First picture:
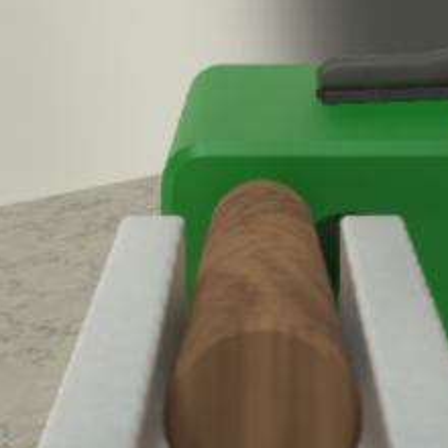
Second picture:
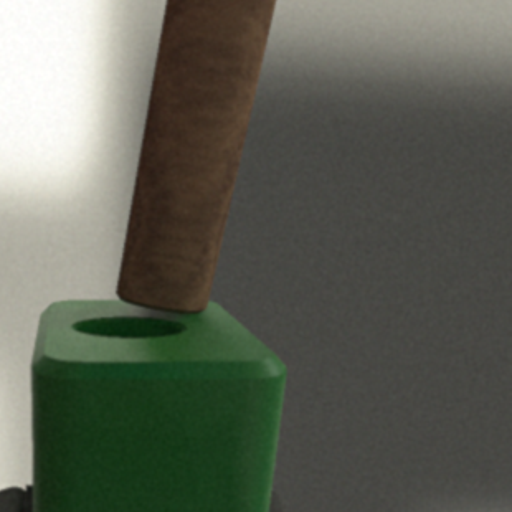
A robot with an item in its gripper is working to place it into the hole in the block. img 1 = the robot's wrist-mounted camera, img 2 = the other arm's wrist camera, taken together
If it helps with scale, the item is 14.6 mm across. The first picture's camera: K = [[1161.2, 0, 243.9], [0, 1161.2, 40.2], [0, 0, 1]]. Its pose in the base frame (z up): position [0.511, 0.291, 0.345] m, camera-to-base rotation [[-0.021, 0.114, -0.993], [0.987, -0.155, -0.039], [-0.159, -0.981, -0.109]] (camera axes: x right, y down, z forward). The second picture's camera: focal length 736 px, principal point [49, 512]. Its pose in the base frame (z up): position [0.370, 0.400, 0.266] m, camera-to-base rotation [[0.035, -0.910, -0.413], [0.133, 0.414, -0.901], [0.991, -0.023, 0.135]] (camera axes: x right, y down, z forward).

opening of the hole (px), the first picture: [349, 268]
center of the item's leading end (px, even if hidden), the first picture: [262, 231]
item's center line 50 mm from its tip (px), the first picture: [262, 320]
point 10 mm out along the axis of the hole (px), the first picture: [354, 295]
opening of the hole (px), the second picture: [128, 326]
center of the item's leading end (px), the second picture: [160, 304]
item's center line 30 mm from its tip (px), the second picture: [202, 90]
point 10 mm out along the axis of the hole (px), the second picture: [131, 253]
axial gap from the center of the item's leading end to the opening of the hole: 1 mm
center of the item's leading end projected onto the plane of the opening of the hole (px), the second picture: [159, 311]
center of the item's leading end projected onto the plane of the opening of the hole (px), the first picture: [262, 229]

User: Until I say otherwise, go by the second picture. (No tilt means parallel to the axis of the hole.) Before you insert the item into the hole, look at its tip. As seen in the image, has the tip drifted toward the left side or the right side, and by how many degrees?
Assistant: The left side, 8 degrees

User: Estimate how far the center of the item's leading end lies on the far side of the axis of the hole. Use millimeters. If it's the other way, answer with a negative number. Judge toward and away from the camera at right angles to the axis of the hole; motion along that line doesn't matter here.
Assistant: 13

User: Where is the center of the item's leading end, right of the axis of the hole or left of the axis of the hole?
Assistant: right

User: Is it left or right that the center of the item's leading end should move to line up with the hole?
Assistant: left
